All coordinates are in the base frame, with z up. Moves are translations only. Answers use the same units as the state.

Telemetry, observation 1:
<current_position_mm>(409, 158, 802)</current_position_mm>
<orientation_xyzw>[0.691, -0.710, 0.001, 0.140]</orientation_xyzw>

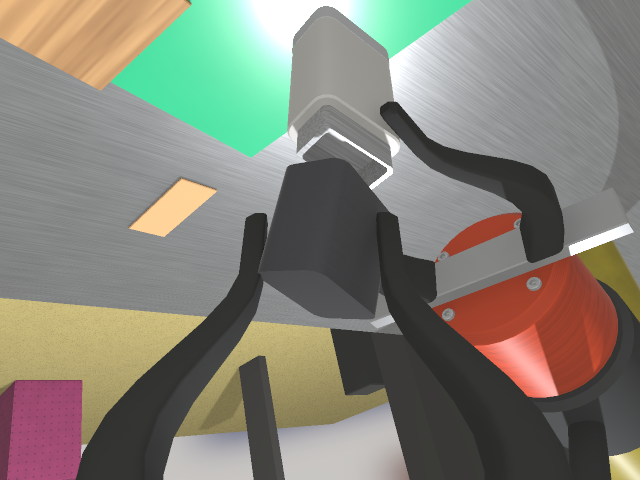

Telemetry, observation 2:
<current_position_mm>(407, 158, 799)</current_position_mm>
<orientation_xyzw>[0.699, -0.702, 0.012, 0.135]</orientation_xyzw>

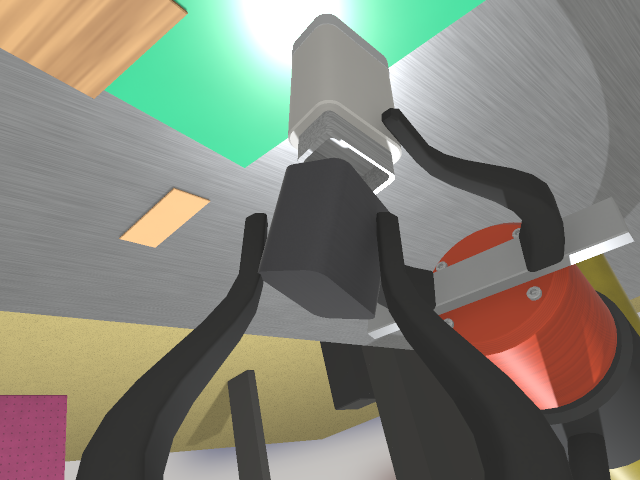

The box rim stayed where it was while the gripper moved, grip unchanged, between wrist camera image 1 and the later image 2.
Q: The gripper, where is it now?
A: (407, 158, 799)
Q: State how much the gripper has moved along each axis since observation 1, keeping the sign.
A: (-2, 0, -3)
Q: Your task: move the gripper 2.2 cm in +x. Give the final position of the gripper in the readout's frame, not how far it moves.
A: (429, 158, 799)
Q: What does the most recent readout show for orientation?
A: [0.699, -0.702, 0.012, 0.135]
